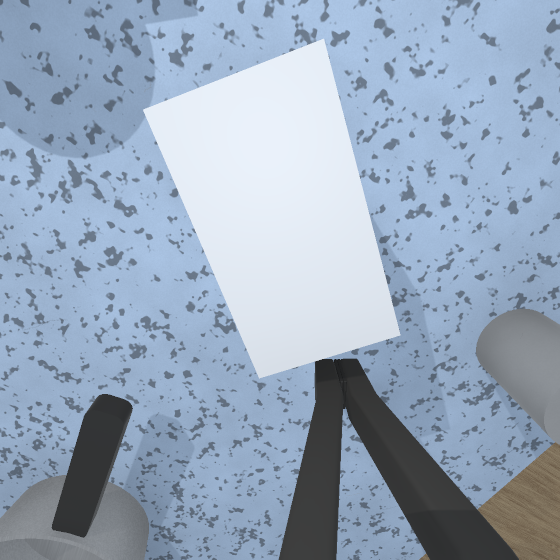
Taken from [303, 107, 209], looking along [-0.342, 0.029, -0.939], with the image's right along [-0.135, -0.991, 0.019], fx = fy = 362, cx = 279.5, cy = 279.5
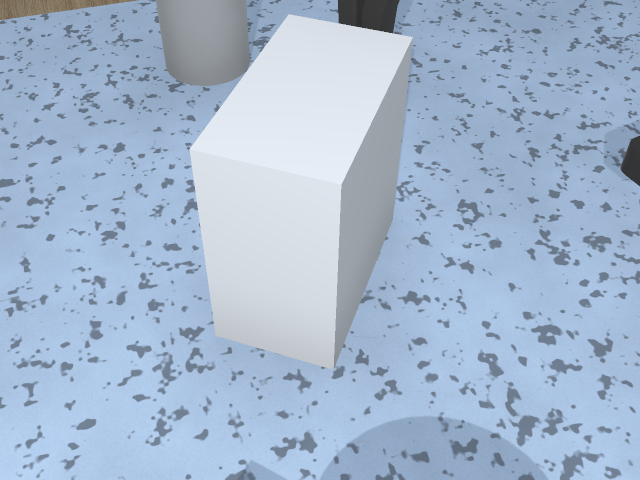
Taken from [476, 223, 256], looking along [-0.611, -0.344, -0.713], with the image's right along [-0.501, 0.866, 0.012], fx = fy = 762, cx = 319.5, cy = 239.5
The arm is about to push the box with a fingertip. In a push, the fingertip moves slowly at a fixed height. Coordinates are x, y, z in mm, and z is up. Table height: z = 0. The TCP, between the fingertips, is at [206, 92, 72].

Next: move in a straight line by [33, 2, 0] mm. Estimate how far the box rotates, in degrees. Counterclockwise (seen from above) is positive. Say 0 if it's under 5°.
0
